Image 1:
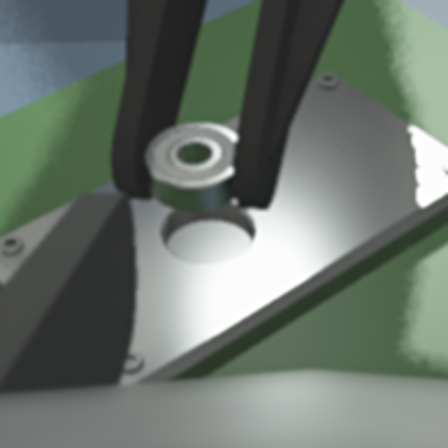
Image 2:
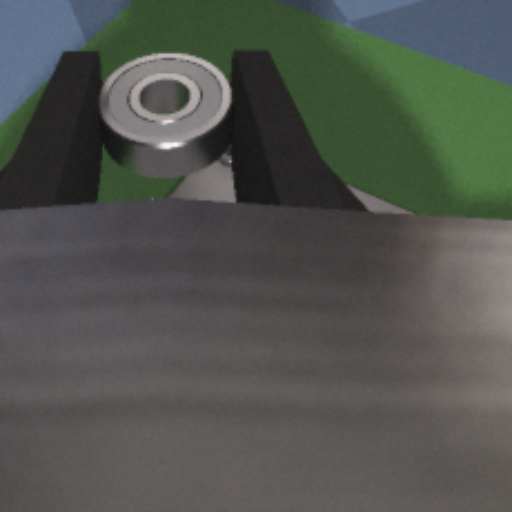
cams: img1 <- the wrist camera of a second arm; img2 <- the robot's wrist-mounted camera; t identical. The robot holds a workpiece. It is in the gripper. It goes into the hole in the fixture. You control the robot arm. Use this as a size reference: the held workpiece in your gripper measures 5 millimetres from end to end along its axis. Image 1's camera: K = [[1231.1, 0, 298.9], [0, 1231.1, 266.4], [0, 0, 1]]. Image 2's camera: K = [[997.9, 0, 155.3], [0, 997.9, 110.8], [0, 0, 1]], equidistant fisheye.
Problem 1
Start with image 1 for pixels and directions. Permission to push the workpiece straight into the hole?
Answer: No. Tilt the workpiece's tail end 2 degrees right, pivoting on its lower end. Move the workpiece 2 mm right and 16 mm away from the camera. Then push it straight in.
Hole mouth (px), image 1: (209, 230)
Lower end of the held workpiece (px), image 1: (197, 179)
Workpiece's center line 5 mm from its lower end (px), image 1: (195, 155)
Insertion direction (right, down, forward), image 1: [-0.03, 0.71, 0.71]
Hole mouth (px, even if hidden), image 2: (213, 353)
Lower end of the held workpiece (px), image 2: (167, 128)
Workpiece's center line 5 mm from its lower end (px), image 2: (164, 98)
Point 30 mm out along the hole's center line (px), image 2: (193, 207)
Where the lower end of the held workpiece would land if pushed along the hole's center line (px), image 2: (188, 260)
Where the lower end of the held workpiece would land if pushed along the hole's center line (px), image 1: (202, 291)
